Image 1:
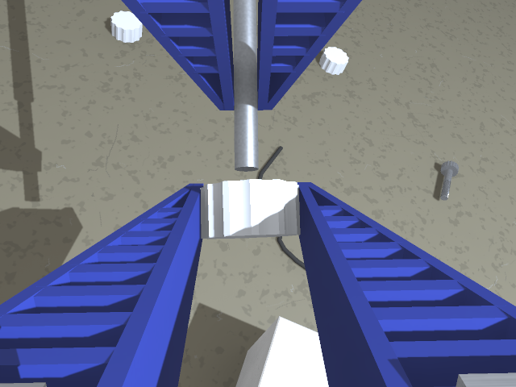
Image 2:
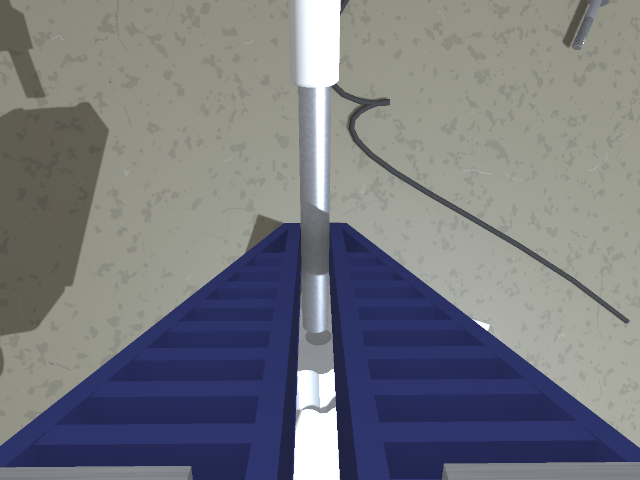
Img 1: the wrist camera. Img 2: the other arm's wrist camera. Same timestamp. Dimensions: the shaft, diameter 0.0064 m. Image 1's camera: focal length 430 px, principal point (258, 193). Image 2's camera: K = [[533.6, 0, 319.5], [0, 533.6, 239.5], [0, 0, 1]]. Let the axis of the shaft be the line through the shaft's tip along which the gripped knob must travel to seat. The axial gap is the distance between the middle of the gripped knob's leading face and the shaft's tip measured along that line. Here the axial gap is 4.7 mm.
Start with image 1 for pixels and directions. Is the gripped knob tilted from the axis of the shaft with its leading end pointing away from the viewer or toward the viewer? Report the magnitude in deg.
toward, 1.2 degrees
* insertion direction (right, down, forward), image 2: [0.00, -0.87, -0.50]
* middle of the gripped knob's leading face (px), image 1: (249, 187)
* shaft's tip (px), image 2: (315, 324)
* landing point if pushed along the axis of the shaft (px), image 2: (318, 321)
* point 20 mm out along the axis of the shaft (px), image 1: (247, 244)
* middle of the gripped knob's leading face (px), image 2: (318, 336)
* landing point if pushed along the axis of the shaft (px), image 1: (249, 169)
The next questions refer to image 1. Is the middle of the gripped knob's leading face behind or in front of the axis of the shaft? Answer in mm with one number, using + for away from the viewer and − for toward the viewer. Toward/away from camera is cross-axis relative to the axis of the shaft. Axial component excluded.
1.1
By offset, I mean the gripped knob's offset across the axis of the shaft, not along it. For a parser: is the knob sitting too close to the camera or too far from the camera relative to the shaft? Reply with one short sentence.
It is too far from the camera.
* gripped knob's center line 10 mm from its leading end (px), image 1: (251, 224)
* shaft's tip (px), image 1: (246, 169)
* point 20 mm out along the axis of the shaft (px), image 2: (315, 383)
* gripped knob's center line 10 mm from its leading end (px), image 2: (319, 365)
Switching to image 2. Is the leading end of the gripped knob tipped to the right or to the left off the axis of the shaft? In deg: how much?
left, 1.5 degrees
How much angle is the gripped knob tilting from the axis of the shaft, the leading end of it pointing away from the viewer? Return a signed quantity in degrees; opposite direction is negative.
-1.2
